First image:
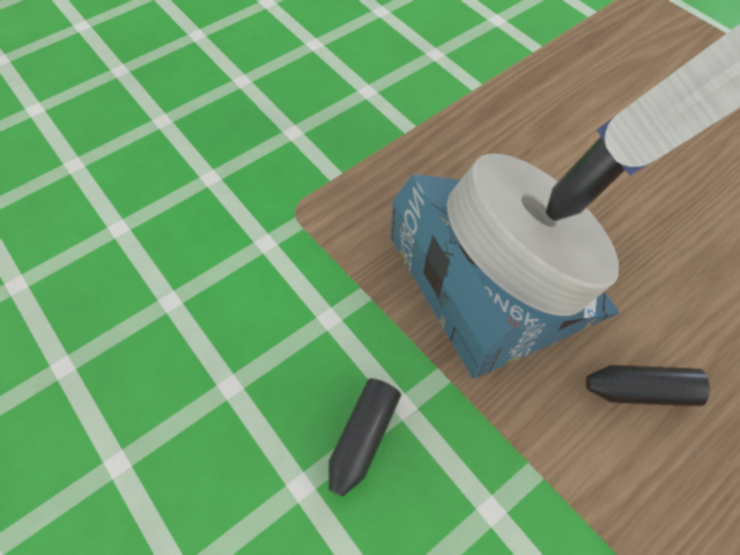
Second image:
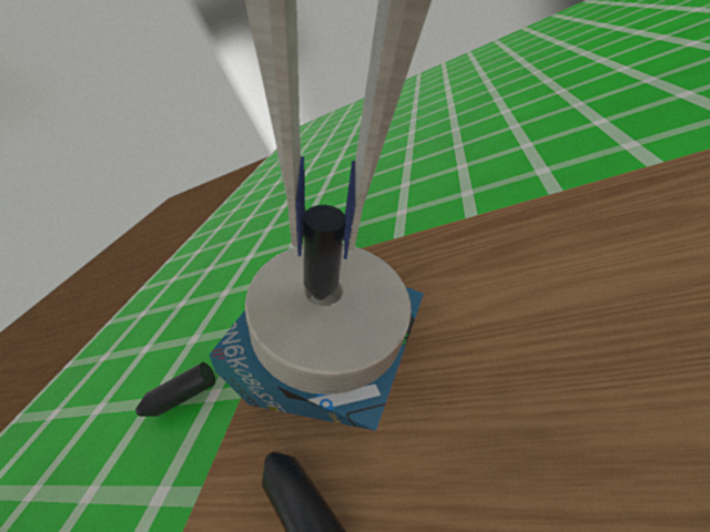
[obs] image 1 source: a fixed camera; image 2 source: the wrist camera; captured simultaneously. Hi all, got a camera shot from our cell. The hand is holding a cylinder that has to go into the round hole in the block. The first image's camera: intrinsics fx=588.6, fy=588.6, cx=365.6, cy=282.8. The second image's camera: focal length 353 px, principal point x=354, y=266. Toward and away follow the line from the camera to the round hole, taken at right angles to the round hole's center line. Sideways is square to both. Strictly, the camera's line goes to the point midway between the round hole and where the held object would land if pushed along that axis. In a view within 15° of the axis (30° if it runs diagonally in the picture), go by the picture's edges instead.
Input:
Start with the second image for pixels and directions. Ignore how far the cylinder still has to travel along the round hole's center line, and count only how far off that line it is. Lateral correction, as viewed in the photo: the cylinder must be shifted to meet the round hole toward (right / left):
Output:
Right
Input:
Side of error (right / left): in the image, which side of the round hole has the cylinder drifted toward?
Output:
Left
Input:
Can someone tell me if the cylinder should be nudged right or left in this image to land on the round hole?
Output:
It should be nudged right.
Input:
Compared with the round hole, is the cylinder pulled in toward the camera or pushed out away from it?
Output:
Pulled in
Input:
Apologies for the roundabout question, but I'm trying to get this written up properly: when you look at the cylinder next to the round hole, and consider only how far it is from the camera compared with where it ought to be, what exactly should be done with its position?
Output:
Move it farther from the camera
